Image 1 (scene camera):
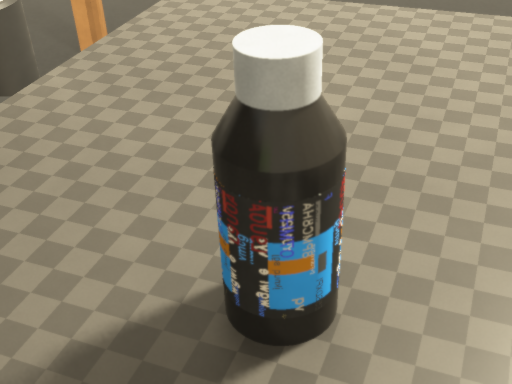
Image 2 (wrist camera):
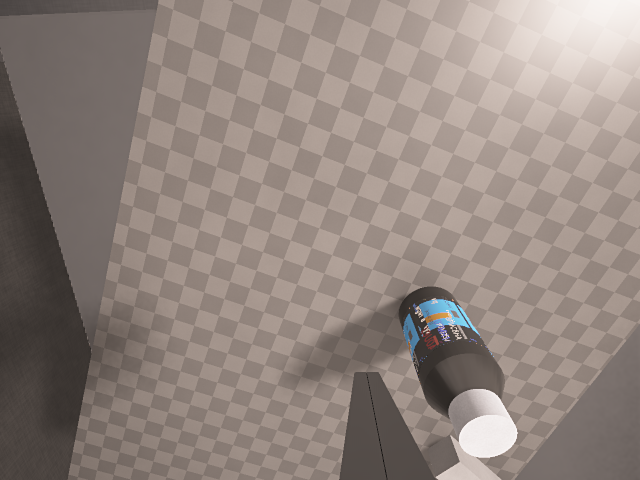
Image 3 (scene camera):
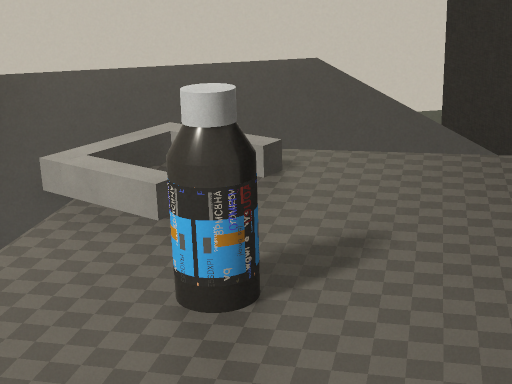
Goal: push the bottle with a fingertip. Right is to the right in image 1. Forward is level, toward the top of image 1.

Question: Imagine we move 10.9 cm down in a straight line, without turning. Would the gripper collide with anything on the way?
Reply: No
